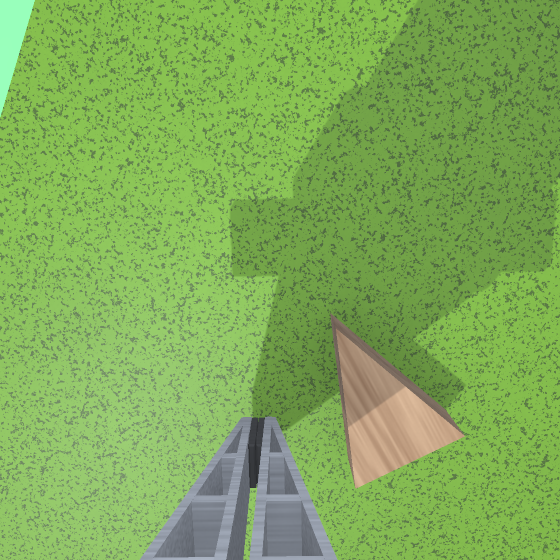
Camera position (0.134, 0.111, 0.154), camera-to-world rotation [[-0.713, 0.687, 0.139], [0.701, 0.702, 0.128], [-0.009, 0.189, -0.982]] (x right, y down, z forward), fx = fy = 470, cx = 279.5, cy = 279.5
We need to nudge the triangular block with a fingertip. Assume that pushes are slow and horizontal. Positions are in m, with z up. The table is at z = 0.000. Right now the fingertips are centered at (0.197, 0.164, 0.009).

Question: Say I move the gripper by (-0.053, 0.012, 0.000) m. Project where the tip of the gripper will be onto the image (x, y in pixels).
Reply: (400, 355)

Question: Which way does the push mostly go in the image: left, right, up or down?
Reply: right

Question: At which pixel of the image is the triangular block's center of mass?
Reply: (380, 406)

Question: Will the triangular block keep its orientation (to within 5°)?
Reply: No.

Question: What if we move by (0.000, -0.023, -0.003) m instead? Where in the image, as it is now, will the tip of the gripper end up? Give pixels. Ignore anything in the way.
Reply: (210, 386)

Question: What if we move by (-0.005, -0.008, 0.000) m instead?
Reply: (253, 410)

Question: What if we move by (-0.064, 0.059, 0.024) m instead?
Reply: (559, 472)

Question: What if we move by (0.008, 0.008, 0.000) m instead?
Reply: (258, 468)
